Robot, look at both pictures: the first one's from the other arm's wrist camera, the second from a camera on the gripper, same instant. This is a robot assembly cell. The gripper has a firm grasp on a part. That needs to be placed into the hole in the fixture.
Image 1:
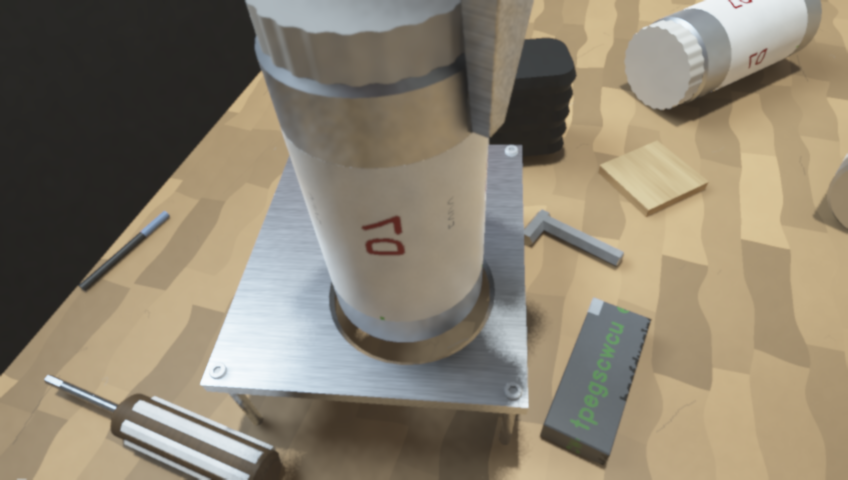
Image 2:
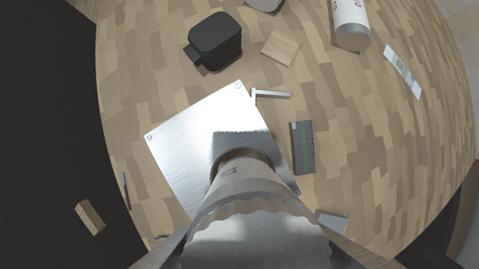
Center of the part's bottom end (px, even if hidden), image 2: (245, 184)
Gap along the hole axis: 10.9 mm

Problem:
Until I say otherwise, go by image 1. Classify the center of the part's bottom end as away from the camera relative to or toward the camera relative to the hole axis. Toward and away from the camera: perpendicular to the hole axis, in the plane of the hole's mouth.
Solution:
Toward

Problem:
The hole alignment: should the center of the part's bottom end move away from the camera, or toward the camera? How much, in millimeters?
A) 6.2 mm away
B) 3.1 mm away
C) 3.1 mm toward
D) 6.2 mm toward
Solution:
B
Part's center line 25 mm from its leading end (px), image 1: (403, 241)
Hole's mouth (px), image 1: (411, 288)

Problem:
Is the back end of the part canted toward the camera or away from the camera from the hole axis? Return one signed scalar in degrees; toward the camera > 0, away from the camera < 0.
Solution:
0
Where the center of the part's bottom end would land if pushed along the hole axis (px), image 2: (244, 181)
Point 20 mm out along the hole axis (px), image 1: (407, 260)
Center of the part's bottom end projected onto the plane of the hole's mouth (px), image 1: (411, 294)
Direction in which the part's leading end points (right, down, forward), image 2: [0.00, 0.00, 1.00]
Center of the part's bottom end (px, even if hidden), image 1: (409, 279)
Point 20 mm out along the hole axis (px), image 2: (243, 184)
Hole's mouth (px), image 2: (243, 179)
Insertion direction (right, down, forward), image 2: [0.00, 0.00, 1.00]
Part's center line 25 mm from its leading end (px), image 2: (246, 192)
